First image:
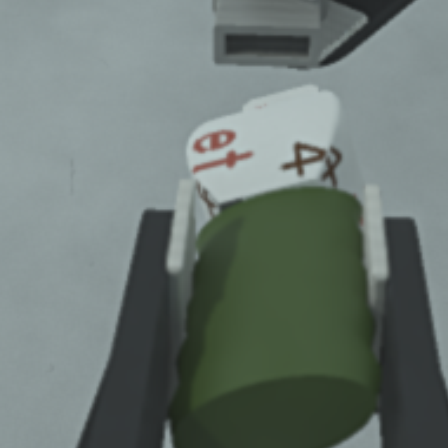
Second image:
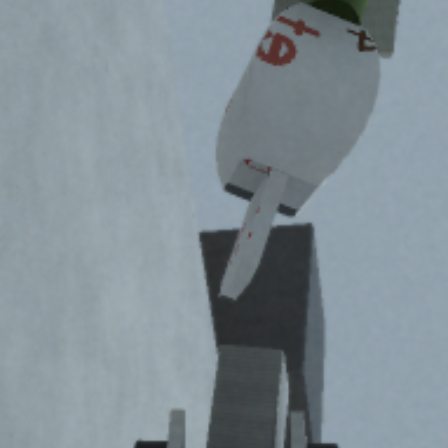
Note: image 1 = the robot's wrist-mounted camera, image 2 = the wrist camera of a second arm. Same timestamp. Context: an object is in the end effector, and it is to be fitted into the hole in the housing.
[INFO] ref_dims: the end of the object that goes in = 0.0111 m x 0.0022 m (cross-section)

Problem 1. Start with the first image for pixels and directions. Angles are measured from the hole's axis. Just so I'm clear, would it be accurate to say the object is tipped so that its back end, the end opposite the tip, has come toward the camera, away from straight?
Yes
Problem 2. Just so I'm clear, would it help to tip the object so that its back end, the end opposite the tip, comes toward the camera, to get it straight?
No
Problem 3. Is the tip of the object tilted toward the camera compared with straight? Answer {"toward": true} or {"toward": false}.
{"toward": false}
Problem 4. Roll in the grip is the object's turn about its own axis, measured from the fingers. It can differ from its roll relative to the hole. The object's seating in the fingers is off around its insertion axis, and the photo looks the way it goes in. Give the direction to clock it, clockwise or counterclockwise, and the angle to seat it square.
clockwise, 17.8°
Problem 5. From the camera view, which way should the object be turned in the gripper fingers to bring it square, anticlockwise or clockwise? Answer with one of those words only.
clockwise
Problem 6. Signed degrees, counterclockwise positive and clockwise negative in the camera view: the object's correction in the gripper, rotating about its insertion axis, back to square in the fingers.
-17.8°
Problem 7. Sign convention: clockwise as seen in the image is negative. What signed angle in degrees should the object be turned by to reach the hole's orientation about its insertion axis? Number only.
-17.8
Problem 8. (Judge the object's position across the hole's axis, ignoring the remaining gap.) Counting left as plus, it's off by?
-2.6 mm
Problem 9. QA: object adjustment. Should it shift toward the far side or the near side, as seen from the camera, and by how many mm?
Near side, 3.3 mm
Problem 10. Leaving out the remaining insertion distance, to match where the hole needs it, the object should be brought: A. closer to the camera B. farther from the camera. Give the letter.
A
